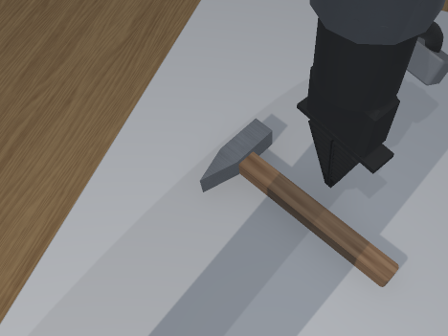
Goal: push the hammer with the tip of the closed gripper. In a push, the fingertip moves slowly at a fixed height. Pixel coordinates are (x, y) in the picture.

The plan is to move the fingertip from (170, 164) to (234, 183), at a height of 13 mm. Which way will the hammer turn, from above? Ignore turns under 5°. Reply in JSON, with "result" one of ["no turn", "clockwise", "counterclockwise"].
{"result": "counterclockwise"}
